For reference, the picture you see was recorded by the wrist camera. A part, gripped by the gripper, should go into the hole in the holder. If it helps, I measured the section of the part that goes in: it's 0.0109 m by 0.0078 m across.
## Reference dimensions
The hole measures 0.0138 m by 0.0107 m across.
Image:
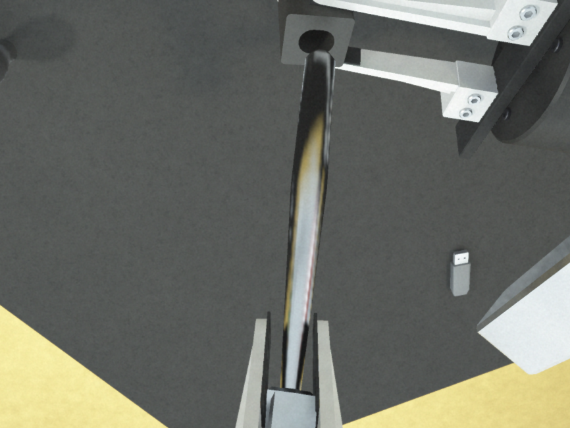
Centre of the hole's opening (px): (316, 42)
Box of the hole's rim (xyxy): [298, 29, 334, 54]
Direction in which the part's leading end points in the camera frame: [0.10, -0.86, 0.51]
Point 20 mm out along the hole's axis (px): (320, 79)
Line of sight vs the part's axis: 38.3°
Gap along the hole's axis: 12 mm
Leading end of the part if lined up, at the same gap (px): (318, 63)
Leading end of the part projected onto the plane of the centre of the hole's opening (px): (318, 33)
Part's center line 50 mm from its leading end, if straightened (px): (334, 164)

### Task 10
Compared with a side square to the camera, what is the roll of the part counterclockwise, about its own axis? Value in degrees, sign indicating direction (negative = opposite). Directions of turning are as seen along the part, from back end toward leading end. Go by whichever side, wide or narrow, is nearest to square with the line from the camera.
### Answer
-6.8

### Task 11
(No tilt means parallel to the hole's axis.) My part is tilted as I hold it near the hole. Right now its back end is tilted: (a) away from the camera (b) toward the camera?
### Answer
b

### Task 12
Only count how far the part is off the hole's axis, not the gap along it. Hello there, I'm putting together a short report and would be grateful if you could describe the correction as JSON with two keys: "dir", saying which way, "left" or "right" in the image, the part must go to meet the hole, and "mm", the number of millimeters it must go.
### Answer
{"dir": "left", "mm": 1}

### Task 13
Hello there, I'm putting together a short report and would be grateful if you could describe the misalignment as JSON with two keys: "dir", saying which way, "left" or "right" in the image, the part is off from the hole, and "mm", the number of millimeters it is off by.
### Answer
{"dir": "right", "mm": 1}

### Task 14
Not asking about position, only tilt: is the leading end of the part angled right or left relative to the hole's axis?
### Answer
Right

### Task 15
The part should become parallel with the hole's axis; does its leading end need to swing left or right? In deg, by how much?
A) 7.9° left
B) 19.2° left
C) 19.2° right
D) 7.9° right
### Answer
A

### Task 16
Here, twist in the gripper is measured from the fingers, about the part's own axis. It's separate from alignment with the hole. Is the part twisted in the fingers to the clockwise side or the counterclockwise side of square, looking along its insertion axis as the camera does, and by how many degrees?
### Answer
the clockwise side, 7.7 degrees

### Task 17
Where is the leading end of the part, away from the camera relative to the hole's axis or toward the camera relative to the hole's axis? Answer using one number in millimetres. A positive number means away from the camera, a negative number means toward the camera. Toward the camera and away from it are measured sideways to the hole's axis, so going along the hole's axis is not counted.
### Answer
-4

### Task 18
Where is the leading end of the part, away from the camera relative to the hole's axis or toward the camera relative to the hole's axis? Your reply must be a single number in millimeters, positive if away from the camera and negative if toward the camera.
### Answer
-4
